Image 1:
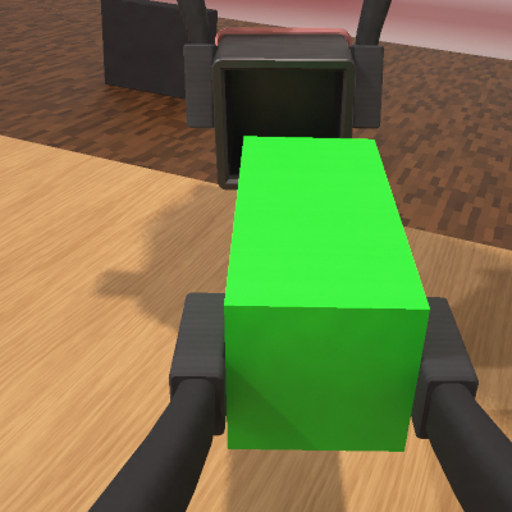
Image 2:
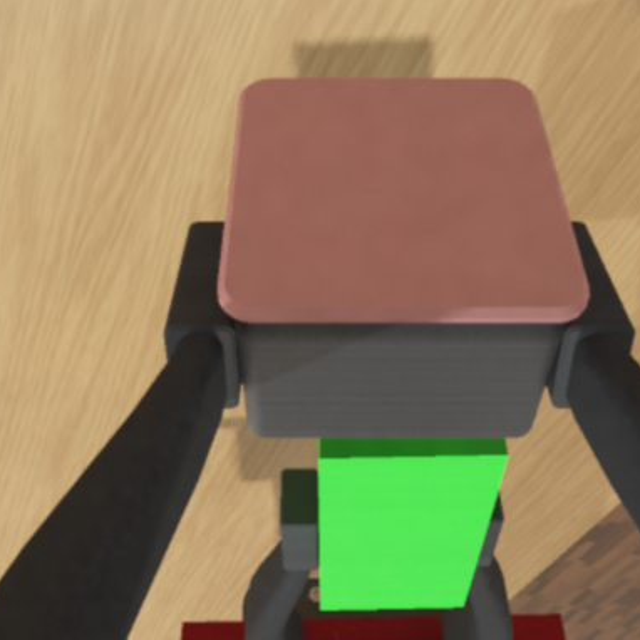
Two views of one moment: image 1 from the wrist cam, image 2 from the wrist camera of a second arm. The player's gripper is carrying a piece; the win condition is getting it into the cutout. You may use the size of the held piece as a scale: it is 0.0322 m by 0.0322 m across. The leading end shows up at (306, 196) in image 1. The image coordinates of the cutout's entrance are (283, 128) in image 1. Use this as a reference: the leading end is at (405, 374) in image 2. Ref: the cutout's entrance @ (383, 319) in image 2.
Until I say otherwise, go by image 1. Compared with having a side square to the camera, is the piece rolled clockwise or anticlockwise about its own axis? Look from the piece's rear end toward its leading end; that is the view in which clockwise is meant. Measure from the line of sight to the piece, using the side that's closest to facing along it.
Clockwise
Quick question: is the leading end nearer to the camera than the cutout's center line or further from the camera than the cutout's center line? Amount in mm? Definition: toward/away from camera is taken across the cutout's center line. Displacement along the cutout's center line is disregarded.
Further, 8 mm
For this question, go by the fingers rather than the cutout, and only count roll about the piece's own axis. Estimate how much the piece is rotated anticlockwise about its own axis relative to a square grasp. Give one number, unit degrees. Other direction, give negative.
0
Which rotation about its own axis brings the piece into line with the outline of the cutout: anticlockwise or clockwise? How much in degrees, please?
Anticlockwise, 1°
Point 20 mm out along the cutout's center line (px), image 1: (284, 156)
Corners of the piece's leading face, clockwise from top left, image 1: (244, 136), (374, 139), (362, 250), (244, 248)
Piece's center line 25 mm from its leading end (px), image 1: (310, 245)
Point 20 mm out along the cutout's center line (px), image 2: (378, 389)
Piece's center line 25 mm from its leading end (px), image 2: (397, 442)
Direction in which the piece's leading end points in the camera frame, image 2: [0.00, -0.72, -0.69]
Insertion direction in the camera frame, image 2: [0.00, -0.72, -0.69]
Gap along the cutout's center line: 28 mm
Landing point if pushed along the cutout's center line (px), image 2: (416, 279)
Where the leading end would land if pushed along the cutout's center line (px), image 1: (302, 153)
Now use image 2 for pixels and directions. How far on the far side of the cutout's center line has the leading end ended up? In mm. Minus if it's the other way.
9
